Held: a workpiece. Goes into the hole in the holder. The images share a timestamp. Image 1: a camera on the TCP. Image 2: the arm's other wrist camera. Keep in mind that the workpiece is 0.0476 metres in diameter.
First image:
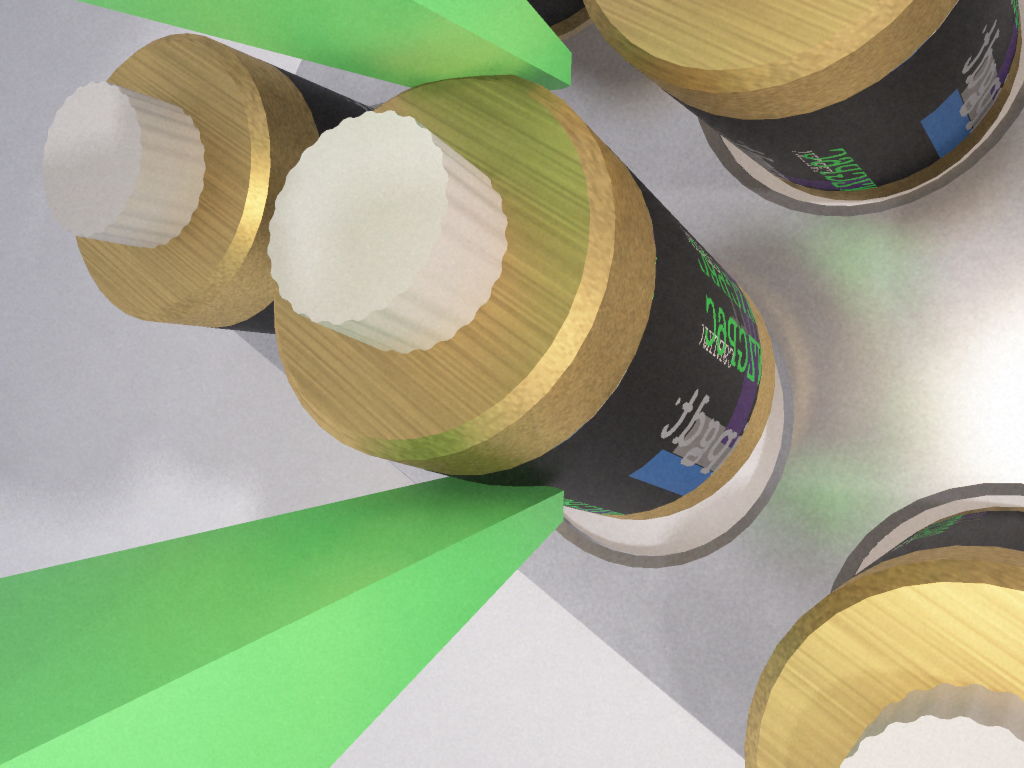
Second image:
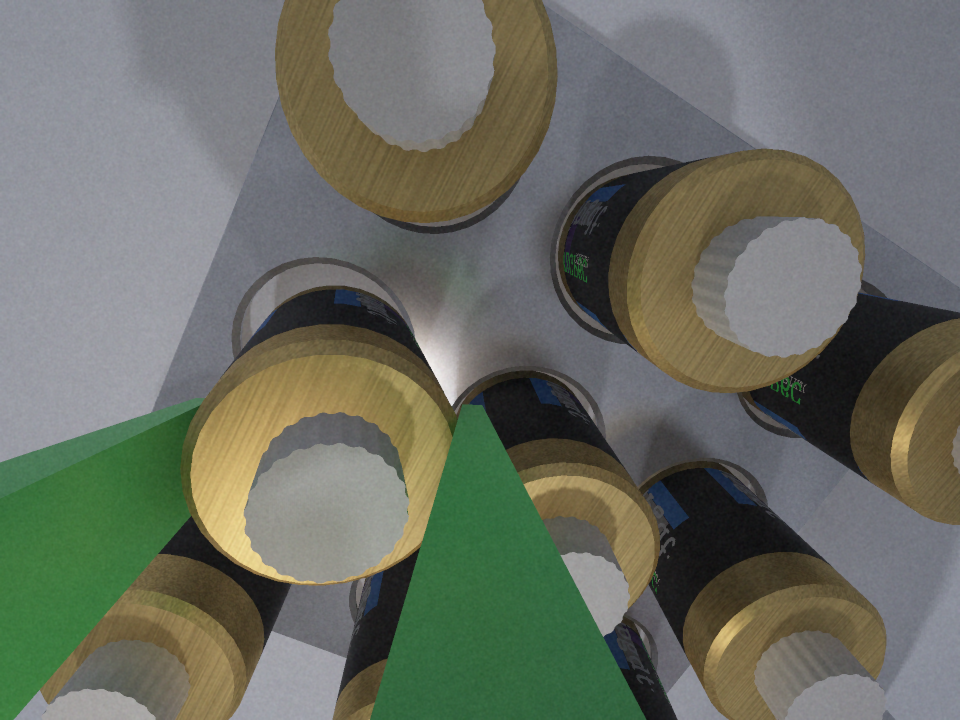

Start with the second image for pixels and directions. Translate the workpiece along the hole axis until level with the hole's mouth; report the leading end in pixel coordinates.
(342, 358)

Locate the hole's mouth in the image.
(325, 349)

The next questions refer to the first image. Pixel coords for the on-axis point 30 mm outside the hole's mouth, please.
(562, 412)

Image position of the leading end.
(642, 385)

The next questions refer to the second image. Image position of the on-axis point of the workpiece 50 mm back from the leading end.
(334, 430)

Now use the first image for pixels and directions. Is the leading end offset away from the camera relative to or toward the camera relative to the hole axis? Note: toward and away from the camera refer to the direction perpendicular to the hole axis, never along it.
toward

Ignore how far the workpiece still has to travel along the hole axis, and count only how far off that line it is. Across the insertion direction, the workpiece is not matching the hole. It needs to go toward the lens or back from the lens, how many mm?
Back from the lens, 3.1 mm.

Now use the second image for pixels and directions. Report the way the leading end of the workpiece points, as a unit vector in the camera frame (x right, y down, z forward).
[-0.25, -0.27, 0.93]

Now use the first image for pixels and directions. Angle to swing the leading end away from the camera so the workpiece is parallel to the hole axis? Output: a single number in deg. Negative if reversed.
0

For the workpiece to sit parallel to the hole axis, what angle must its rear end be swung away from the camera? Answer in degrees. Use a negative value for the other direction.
0

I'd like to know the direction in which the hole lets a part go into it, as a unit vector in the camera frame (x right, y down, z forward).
[0.51, 0.03, 0.86]

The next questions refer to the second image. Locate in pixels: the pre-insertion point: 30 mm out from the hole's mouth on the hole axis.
(296, 380)

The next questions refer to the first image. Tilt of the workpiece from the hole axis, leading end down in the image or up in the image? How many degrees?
down, 11 degrees

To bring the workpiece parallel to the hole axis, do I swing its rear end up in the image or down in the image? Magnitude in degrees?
down, 11 degrees

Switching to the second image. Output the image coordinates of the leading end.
(338, 363)

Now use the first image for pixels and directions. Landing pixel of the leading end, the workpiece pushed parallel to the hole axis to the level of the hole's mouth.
(654, 386)

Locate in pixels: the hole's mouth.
(638, 412)

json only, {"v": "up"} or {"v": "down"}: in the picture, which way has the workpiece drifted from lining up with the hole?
{"v": "up"}

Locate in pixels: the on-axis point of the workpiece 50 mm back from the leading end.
(501, 302)
